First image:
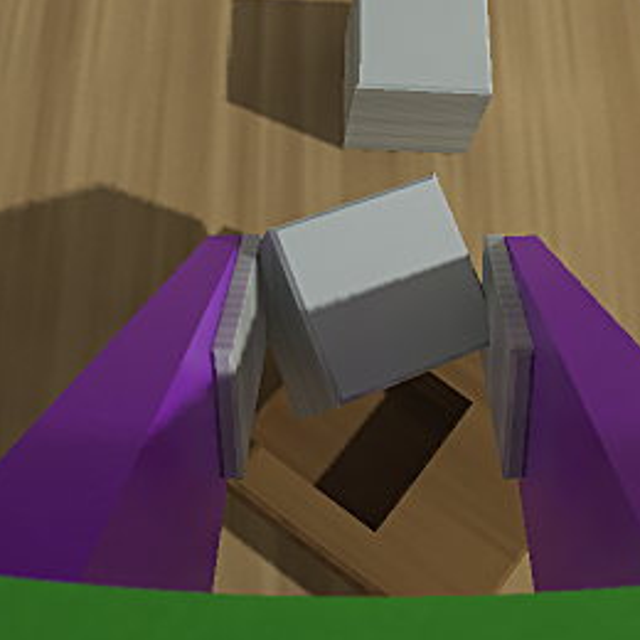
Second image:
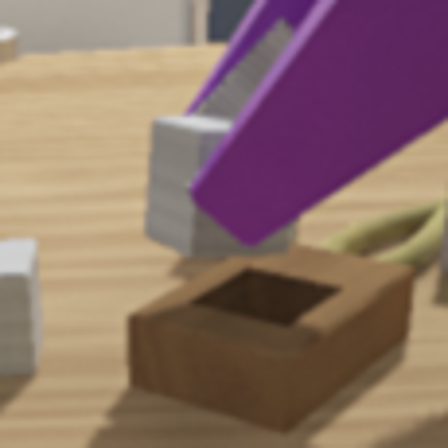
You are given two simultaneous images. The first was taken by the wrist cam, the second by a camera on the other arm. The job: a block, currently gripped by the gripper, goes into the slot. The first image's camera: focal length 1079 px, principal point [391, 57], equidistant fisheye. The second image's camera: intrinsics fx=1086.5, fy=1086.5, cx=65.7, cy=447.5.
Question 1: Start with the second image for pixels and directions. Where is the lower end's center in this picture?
[213, 246]
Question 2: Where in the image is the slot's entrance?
[266, 295]
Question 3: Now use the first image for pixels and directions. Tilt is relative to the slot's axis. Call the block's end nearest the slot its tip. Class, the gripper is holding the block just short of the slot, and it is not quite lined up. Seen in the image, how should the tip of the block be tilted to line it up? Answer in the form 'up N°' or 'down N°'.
down 5°
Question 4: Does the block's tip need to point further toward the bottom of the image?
Yes
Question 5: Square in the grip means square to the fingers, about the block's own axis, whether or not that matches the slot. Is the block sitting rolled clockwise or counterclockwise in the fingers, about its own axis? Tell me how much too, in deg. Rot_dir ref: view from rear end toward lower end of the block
Counterclockwise, 23°
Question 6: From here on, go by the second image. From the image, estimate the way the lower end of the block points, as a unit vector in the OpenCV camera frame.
[-0.04, 0.93, 0.37]
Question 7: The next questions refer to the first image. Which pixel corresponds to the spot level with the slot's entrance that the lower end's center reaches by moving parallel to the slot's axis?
[334, 341]
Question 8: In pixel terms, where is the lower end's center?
[341, 319]
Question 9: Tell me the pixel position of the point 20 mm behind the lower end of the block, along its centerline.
[382, 290]
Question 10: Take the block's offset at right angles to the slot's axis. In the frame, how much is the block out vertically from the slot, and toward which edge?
10.7 mm, toward the top edge
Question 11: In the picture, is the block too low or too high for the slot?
It's too high in the picture.
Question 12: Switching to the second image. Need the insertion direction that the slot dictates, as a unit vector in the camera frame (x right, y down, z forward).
[0.06, 0.86, 0.50]
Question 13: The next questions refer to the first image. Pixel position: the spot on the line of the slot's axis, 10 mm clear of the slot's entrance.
[365, 403]
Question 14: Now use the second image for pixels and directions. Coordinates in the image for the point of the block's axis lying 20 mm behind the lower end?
[223, 139]
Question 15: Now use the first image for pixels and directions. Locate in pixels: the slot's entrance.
[358, 417]
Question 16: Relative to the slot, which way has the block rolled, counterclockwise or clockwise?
Clockwise
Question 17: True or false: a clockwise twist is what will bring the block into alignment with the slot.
False
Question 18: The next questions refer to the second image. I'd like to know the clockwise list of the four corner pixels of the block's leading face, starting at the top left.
[147, 238], [234, 235], [283, 255], [191, 259]
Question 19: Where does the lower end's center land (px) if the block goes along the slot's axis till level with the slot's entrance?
[213, 303]
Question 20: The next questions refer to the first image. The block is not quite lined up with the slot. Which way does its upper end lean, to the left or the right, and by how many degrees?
To the right, 9°
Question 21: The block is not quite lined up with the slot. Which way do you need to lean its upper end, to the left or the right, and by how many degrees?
To the left, 9°
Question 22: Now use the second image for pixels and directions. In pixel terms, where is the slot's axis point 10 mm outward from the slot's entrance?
[268, 247]
